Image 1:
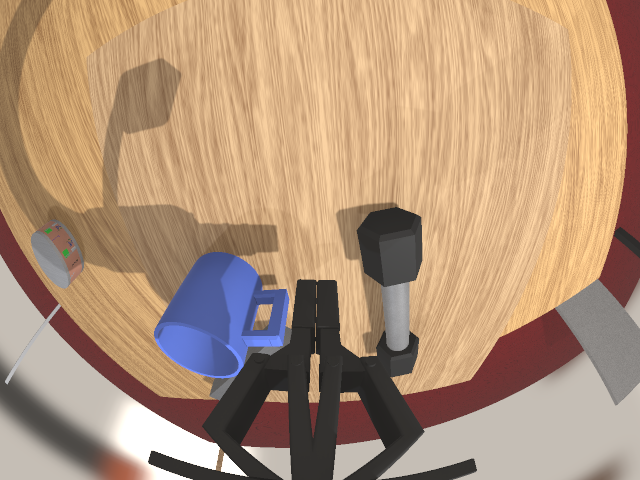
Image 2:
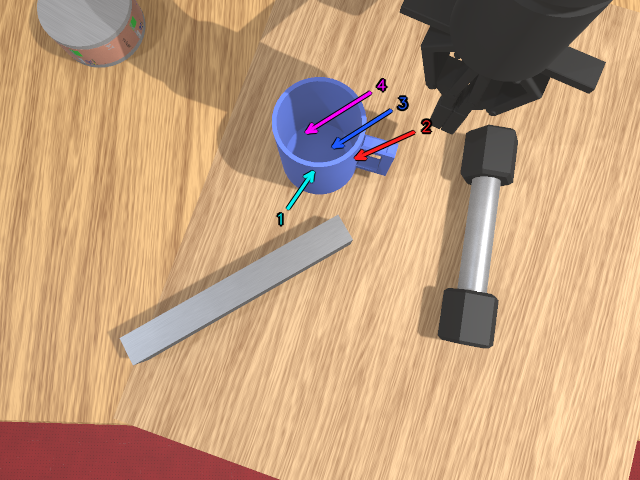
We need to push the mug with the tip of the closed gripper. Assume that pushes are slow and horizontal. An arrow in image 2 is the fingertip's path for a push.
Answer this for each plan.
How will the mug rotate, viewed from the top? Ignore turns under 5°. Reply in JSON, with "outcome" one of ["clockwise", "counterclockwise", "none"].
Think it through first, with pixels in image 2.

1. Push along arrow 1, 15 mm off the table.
Center of mass: [326, 146]
Path: [288, 208] to [312, 172]
Looking along the push, its line passes 1 mm left of the center of mass.
That leaves almost no lever to turn it.
Answer: {"outcome": "none"}
